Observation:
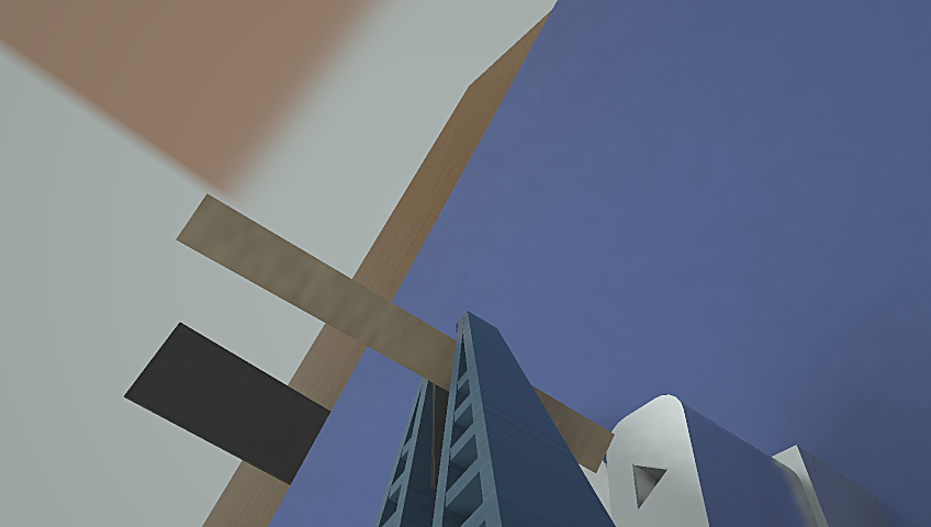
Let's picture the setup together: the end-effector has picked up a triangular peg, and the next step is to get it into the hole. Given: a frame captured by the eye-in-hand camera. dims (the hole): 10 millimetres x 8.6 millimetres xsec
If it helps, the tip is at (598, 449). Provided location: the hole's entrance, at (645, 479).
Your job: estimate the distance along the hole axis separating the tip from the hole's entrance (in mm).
18.3 mm
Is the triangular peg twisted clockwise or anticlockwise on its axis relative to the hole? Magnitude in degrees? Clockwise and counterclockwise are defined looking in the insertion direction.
anticlockwise, 16°
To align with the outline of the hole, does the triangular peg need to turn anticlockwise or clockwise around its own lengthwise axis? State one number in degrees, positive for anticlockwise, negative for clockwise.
-16
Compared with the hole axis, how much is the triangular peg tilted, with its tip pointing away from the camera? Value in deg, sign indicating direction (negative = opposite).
+3
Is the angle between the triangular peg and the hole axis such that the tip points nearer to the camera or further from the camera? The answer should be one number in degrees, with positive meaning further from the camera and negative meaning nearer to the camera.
+3
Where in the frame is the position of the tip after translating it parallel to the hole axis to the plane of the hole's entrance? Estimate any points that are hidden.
(667, 488)
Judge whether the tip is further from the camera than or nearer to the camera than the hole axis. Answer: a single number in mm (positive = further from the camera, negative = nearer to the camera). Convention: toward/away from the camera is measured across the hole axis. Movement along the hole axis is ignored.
-6.6
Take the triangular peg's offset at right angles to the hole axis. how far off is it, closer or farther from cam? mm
closer, 6.6 mm
